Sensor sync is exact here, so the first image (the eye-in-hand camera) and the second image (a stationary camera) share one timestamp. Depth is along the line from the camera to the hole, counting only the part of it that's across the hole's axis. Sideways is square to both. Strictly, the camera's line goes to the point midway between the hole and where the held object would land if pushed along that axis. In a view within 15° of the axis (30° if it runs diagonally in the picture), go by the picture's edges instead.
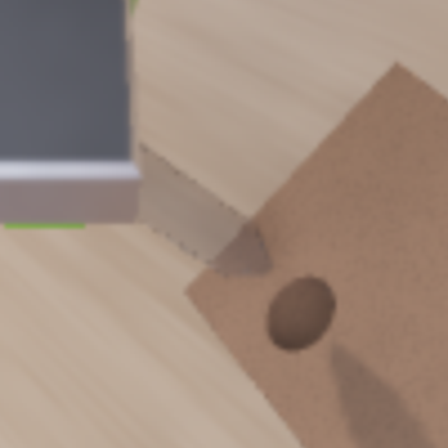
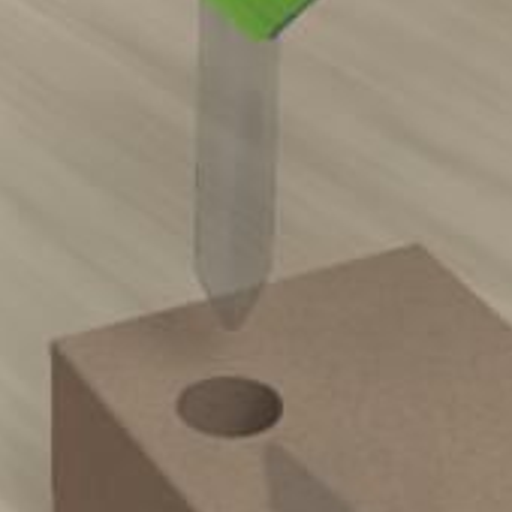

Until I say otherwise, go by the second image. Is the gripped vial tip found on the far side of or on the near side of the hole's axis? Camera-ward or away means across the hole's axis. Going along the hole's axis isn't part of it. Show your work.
The second image: tip at [231, 324], hole at [229, 406]
The first image: tip at [266, 268], hole at [300, 313]
Let g be the gap along the axis, d the offset away from the second image's camera, and s the offset to the right in the second image
s ≈ 0.1 mm
In the second image it looks 8.9 mm out along the axis: 0.83 g + 0.56 d = 8.9
In the first image it looks -2.6 mm across the axis (down is positive): -0.63 d - 0.77 s = -2.6
Solving: g = 8.0 mm, d = 4.0 mm
Final answer: Far side

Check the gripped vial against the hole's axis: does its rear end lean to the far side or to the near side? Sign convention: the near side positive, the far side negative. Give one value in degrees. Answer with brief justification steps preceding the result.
Tip at [231, 324]
30 mm back along its center line: [237, 90]
If it were straight, that would be at [235, 85]
The difference has a component of 4.5 px to the near side
At about 4.39 px/mm, that's 4.5 / 4.39 = 1.0 mm
Its rear end leans asin(1.0 / 30) = 2° that way, so its tip points to the far side
Final answer: 2

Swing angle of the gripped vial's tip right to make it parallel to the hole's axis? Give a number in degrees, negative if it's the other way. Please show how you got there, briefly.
Tip at [231, 324]
30 mm back along its center line: [237, 90]
If it were straight, that would be at [235, 85]
The difference has a component of 2.6 px right
At about 9.32 px/mm, that's 2.6 / 9.32 = 0.3 mm
Its rear end leans asin(0.3 / 30) = 1° that way, so its tip points left
Final answer: 1
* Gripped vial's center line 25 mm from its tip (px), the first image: [161, 197]
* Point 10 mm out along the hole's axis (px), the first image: [261, 286]
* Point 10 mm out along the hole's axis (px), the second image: [230, 329]
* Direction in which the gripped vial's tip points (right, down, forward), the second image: [0.00, 0.91, 0.41]
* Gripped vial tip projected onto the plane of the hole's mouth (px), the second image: [230, 385]
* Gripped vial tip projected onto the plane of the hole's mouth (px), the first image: [296, 290]
